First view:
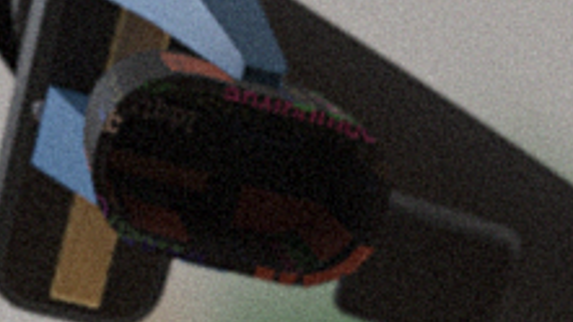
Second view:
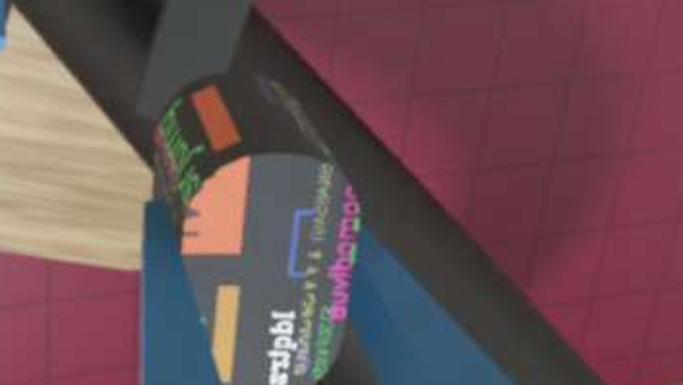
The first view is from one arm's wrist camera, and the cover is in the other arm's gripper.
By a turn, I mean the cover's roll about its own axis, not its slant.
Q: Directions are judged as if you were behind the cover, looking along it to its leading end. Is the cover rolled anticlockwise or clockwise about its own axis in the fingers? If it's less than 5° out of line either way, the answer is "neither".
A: neither

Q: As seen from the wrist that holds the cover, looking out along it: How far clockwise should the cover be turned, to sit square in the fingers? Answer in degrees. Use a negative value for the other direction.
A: 0
